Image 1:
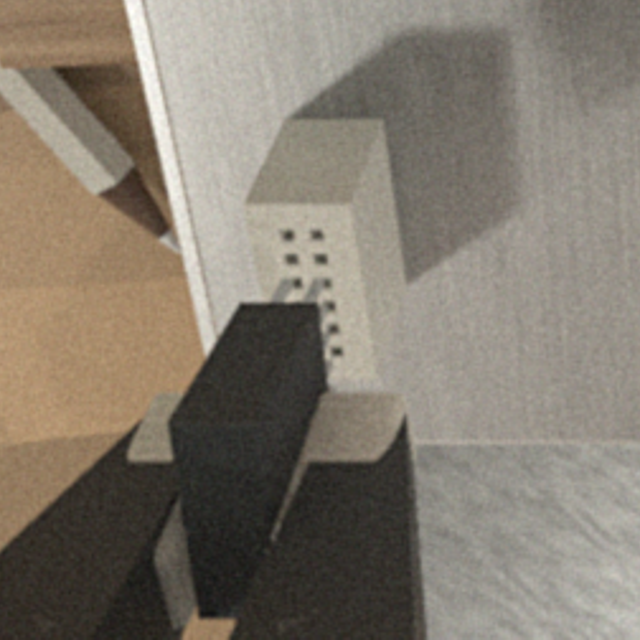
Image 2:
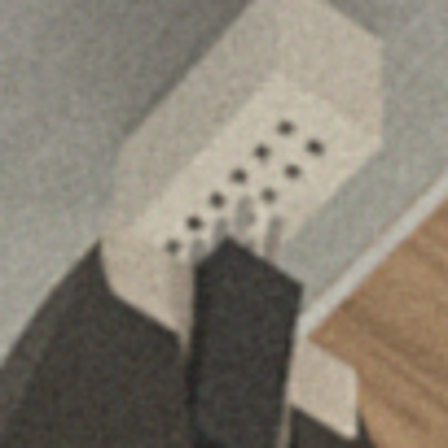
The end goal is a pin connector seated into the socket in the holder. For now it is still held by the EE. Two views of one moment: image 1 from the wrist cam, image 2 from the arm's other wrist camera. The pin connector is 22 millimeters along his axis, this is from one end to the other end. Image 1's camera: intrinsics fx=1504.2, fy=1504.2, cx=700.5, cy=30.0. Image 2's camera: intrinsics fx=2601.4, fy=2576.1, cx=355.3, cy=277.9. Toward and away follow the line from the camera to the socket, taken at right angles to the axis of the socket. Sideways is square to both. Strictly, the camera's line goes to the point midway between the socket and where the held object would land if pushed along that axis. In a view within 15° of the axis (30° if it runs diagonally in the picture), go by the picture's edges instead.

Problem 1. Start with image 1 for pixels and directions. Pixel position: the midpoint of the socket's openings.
[312, 295]
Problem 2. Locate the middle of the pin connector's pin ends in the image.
[311, 349]
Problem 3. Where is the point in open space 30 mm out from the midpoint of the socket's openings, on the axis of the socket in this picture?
[207, 566]
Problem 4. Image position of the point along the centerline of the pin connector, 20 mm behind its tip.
[236, 504]
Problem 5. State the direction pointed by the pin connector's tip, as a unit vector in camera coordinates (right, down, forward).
[0.02, -0.34, 0.94]
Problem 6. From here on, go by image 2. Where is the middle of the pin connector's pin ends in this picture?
[203, 262]
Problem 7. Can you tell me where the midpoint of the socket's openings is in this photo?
[242, 199]
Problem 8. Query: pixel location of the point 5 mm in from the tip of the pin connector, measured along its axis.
[193, 313]
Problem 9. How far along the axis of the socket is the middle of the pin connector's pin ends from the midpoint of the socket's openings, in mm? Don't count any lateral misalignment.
8 mm
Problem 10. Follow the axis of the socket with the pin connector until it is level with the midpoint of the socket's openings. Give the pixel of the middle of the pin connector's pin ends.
[209, 192]
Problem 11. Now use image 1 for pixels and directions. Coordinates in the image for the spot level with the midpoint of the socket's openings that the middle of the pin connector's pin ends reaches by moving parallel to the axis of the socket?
[335, 286]
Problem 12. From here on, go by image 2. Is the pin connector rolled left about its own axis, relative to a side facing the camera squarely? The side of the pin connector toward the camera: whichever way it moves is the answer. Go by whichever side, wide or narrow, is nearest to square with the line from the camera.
no
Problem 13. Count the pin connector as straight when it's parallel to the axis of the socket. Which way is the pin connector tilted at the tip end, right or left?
Right
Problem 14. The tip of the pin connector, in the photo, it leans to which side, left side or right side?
right
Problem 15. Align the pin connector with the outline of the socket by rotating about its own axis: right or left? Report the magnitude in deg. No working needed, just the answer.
0°
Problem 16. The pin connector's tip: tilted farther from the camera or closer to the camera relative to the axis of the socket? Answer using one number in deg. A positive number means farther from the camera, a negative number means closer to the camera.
-7
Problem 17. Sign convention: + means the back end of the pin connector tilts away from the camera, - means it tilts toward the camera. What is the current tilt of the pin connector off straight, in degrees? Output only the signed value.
+7
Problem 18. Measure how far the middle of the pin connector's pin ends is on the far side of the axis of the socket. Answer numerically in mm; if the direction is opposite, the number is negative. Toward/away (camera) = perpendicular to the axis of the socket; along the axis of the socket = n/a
0
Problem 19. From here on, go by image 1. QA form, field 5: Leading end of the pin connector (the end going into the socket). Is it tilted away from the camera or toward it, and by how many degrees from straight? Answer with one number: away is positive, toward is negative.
8°
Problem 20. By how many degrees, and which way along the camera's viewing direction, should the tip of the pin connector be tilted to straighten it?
8° toward the camera
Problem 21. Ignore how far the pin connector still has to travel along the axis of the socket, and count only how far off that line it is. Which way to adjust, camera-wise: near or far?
Far.
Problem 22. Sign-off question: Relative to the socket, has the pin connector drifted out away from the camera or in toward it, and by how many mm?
In toward the camera, 2 mm
